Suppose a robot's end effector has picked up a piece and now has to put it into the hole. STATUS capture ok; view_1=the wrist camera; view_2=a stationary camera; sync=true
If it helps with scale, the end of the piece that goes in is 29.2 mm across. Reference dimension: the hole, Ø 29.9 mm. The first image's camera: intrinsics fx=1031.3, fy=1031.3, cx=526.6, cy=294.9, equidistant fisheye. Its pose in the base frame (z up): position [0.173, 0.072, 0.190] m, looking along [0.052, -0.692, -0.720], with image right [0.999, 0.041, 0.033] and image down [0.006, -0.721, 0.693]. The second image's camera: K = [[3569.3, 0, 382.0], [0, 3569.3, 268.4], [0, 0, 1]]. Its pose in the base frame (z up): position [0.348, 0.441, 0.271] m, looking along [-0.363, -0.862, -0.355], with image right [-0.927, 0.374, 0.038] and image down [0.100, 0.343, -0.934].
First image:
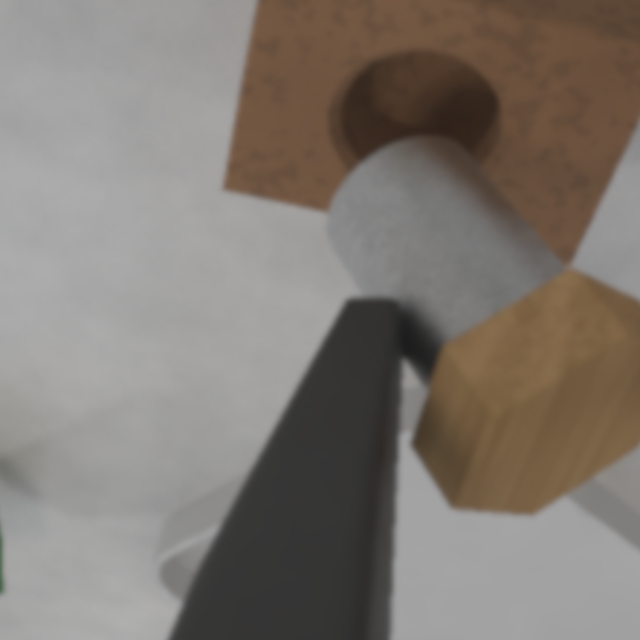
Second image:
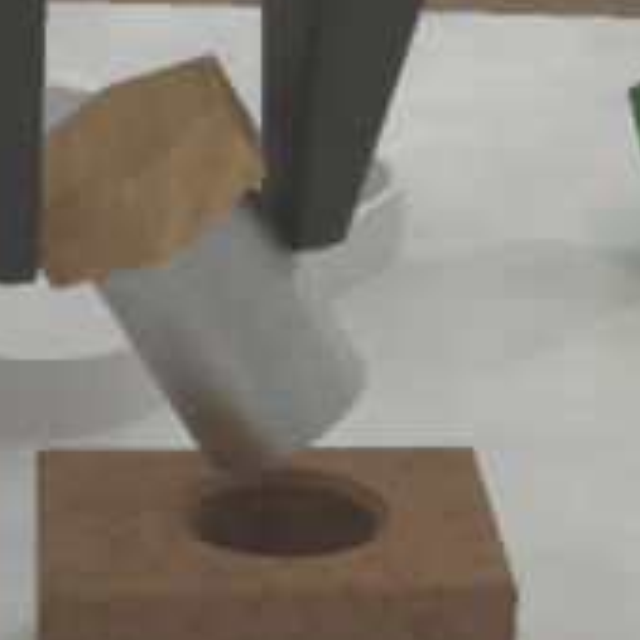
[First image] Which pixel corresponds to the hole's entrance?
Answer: (420, 127)
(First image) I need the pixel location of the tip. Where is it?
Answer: (402, 204)
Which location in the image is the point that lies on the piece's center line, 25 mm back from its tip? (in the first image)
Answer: (473, 299)
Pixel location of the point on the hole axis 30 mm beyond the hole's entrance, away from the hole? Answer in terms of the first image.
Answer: (412, 234)
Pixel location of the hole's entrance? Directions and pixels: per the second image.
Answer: (282, 511)
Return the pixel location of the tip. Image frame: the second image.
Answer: (285, 412)
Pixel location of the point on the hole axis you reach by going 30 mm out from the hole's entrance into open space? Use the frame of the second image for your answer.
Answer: (287, 333)
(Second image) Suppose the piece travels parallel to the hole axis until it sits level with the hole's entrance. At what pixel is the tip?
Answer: (283, 491)
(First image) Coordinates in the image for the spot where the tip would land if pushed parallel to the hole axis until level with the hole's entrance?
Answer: (406, 158)
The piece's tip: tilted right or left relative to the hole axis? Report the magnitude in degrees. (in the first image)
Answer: 31° left
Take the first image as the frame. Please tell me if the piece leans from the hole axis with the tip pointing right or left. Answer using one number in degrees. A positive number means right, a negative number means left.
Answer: -31
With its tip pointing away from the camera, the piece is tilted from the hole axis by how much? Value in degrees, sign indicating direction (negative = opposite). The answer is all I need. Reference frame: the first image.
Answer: -3
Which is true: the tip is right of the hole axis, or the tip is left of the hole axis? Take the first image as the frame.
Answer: left
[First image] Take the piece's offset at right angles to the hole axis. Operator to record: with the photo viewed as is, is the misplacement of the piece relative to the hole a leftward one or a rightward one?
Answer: Leftward
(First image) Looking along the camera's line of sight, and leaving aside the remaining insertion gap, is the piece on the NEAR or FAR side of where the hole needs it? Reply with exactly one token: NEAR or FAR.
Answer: FAR
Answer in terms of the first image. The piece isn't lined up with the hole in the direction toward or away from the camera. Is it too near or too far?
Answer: Too far
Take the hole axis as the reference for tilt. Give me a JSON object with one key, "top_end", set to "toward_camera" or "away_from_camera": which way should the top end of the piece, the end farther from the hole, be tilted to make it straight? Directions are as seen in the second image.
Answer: {"top_end": "away_from_camera"}
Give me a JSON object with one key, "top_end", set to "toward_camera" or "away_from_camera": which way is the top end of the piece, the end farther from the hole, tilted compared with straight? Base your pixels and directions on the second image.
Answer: {"top_end": "toward_camera"}
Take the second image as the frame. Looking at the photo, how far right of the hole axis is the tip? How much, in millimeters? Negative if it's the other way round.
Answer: 0.1
